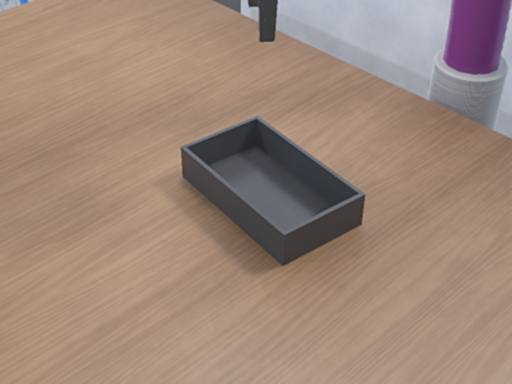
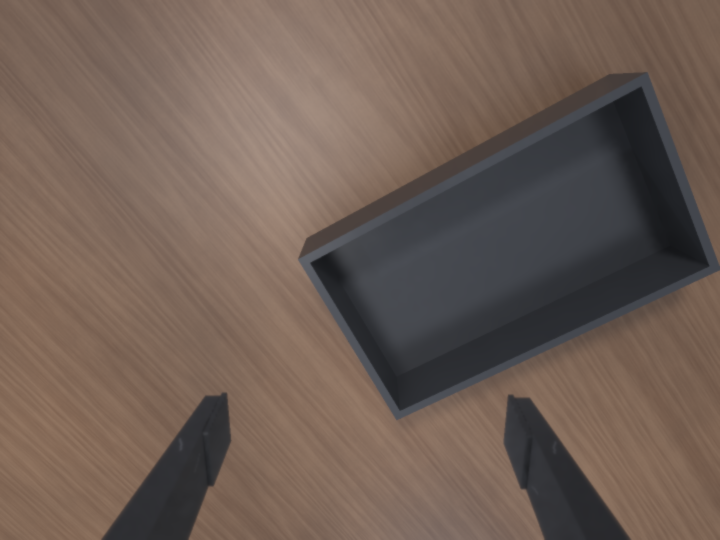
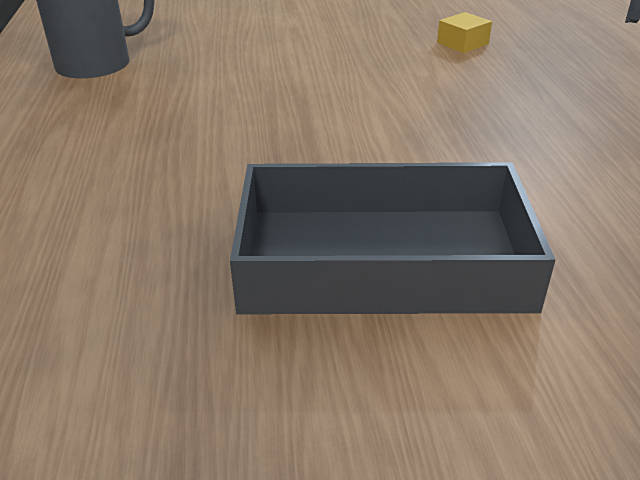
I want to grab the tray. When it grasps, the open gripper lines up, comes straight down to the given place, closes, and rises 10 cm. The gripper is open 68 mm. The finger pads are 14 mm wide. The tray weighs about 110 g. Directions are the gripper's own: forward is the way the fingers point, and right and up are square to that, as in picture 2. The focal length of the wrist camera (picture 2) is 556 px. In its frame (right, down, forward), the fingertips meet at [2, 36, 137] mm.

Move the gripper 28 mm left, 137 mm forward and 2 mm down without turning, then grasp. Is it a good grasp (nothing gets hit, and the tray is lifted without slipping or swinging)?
Yes
